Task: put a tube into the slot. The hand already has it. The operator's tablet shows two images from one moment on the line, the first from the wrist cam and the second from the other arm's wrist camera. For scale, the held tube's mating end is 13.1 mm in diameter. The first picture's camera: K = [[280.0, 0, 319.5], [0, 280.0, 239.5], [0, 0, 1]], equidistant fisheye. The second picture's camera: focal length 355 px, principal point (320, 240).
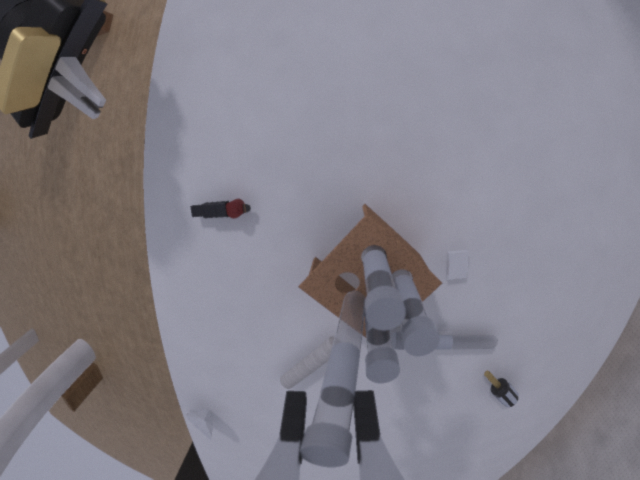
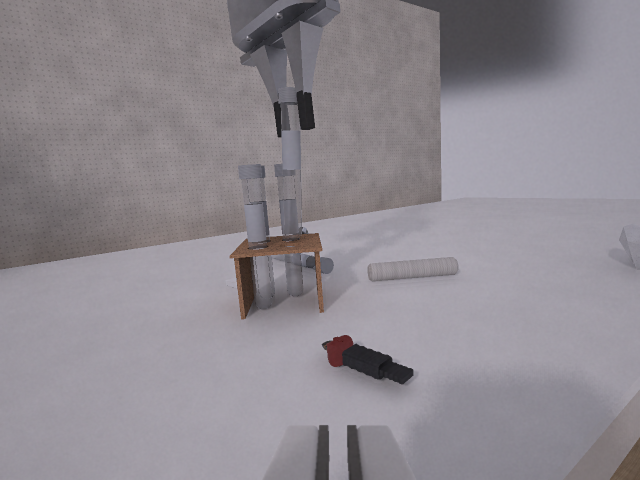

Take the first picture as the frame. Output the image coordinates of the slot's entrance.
(347, 283)
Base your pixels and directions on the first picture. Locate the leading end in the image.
(355, 296)
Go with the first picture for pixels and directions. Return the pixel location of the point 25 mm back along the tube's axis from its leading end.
(351, 319)
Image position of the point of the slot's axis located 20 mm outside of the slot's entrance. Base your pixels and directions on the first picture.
(347, 300)
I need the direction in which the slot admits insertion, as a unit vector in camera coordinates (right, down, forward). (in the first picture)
[0.09, -0.33, 0.94]
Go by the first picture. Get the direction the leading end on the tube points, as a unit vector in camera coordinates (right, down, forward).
[0.19, -0.32, 0.93]
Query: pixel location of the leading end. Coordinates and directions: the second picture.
(293, 240)
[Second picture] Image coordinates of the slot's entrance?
(289, 244)
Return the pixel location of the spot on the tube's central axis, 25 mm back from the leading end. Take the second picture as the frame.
(292, 206)
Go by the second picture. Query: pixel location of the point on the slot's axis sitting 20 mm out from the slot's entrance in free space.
(287, 217)
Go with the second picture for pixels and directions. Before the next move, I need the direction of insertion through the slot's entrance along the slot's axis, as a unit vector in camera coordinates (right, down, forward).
[0.07, 0.98, 0.18]
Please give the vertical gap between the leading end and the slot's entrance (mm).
2
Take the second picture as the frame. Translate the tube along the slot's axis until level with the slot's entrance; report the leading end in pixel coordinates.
(293, 242)
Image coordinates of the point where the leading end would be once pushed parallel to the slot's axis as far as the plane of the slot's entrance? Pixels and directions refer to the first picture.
(355, 294)
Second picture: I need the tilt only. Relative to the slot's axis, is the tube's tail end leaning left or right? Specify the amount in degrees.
3 degrees right
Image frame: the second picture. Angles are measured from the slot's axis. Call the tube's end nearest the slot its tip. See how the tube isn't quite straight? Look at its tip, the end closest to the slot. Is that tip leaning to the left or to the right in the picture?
Left
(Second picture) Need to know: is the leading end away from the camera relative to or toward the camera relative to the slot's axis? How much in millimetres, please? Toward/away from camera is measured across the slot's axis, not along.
9 mm away
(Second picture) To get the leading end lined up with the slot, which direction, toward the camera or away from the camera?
Toward
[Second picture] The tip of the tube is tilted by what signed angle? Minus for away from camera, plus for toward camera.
-5°
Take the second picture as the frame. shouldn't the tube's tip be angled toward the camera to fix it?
yes
